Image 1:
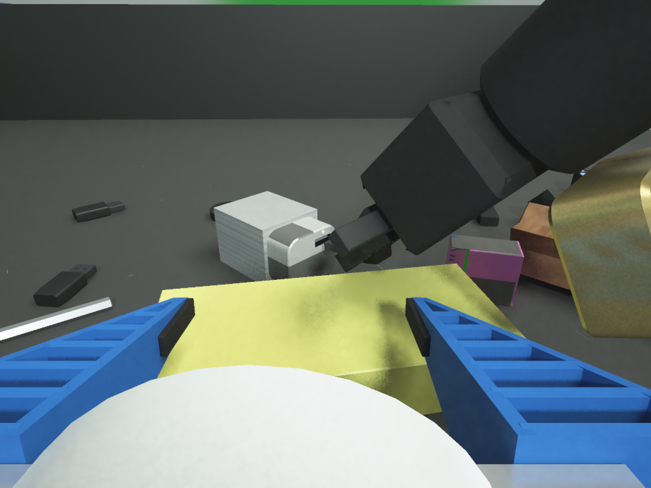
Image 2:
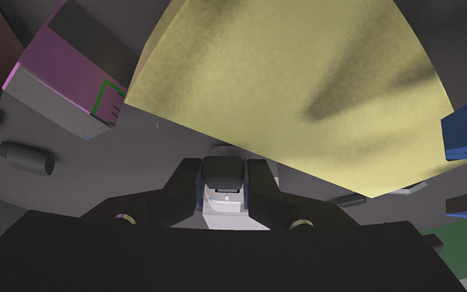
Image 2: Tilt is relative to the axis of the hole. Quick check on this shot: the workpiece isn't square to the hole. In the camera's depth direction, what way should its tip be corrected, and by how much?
Toward the camera, 10°

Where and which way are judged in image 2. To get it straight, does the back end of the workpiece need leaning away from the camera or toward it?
Away from the camera

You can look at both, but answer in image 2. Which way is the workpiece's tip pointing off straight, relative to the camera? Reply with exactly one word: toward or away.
away
